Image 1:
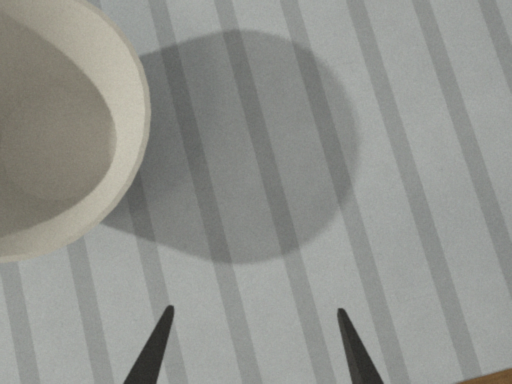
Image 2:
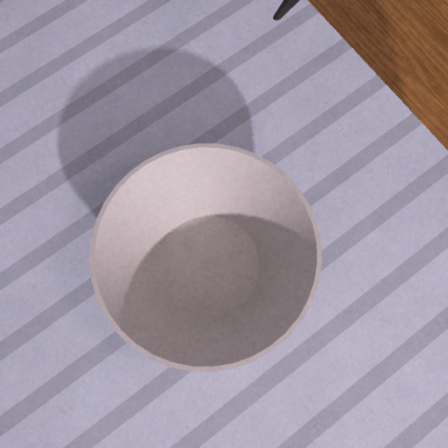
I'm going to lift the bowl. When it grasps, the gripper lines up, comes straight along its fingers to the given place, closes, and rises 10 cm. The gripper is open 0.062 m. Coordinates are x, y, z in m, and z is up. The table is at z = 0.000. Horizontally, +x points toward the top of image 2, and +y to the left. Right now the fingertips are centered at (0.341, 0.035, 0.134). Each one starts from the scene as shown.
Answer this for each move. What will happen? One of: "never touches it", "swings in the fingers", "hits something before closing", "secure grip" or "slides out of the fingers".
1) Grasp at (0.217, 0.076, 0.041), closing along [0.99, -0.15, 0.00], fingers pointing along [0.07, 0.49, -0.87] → hits something before closing
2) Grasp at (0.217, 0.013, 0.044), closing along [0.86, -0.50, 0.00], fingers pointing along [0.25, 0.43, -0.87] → swings in the fingers
